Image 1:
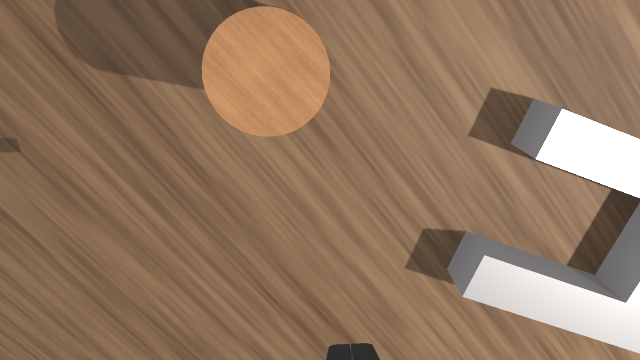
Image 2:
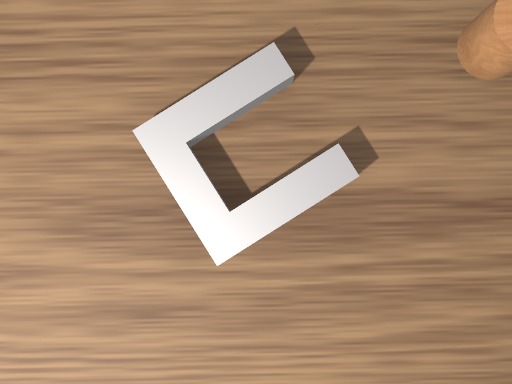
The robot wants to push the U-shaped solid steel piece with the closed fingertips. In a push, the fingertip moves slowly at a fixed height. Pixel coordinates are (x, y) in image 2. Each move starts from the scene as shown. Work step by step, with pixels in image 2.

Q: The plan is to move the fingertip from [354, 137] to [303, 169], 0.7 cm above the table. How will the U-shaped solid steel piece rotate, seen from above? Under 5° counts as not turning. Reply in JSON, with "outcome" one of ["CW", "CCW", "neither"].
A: Center of mass: [235, 161]
Looking along the push, its line passes 3.0 cm left of the center of mass.
Pushing on the left turns it clockwise.
Answer: {"outcome": "CW"}

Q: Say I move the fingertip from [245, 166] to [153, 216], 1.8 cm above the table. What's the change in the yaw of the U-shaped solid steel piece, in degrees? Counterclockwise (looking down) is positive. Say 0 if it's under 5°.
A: Center of mass: [235, 161]
Looking along the push, its line passes 0.6 cm left of the center of mass.
Pushing on the left turns it clockwise.
Answer: -8

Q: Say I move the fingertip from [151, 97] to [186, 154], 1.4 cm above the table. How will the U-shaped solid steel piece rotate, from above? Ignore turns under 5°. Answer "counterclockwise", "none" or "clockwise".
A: Center of mass: [235, 161]
Looking along the push, its line passes 2.7 cm right of the center of mass.
Pushing on the right turns it counterclockwise.
Answer: counterclockwise

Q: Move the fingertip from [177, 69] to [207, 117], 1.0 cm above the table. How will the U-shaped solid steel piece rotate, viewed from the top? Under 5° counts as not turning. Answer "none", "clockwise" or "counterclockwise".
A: Center of mass: [235, 161]
The line of the push goes through the center of mass.
That leaves almost no lever to turn it.
Answer: none

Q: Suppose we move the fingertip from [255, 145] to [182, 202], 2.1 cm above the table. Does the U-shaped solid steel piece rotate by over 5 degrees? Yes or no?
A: Center of mass: [235, 161]
The line of the push goes through the center of mass.
That leaves almost no lever to turn it.
Answer: No
